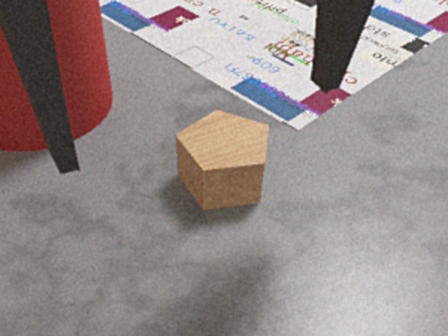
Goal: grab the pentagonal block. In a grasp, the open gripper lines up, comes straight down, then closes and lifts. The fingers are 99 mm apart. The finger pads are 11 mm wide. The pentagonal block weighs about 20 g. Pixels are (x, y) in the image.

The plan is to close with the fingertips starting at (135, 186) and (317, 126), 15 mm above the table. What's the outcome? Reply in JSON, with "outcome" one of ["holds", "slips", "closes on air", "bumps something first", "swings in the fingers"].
{"outcome": "holds"}
